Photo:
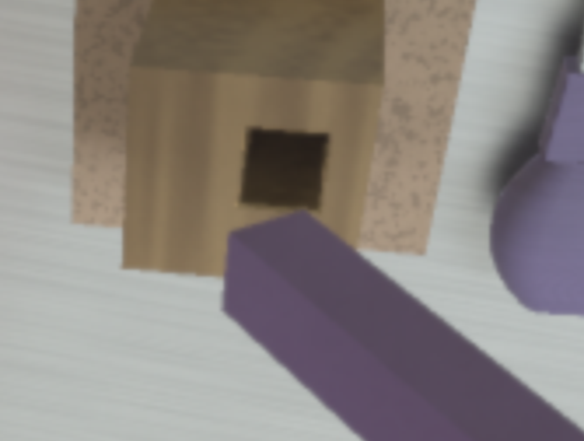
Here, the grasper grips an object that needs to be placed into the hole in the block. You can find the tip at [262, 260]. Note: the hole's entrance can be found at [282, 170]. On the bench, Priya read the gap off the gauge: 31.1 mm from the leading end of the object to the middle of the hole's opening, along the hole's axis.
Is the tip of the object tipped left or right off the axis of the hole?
left
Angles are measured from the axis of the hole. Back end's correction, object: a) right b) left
b
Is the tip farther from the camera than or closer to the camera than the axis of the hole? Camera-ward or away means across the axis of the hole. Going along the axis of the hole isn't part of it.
closer
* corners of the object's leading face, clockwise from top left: [228, 231], [304, 209], [294, 287], [221, 309]
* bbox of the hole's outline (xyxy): [238, 128, 329, 211]
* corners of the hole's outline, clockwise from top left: [245, 128], [329, 135], [318, 211], [238, 204]
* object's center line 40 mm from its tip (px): [458, 428]
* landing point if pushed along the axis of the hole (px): [276, 155]
